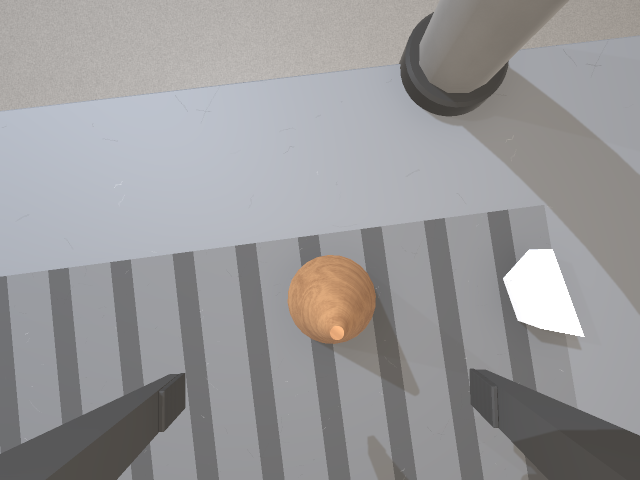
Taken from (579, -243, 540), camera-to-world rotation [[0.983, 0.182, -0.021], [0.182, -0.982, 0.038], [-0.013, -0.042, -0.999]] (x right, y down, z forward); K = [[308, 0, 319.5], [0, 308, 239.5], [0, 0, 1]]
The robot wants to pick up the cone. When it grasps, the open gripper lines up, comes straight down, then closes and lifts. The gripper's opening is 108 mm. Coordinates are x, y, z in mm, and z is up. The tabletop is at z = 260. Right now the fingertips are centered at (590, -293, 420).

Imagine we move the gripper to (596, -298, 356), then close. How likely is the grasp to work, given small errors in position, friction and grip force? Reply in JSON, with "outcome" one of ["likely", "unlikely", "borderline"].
{"outcome": "unlikely"}
